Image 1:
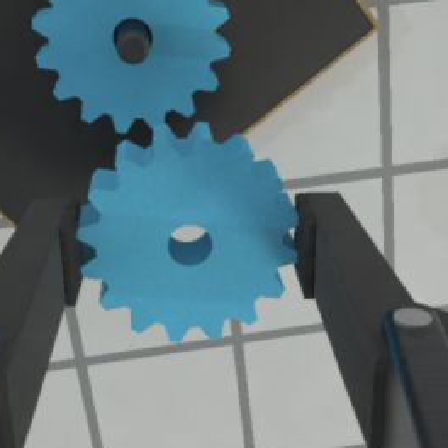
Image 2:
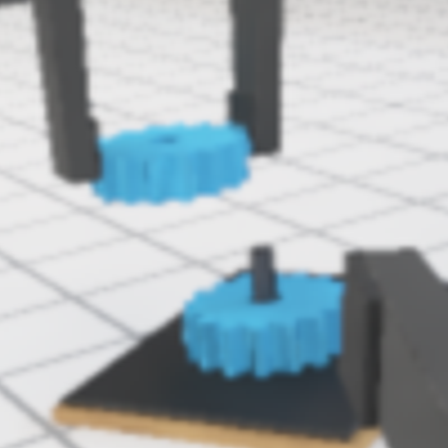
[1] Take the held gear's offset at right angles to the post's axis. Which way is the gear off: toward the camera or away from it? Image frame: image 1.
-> Away from the camera, 32.6 mm.

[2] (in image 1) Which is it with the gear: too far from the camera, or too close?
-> Too far from the camera, 32.6 mm.

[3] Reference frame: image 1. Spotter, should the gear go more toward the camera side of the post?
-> Yes

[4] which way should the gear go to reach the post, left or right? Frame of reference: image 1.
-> left
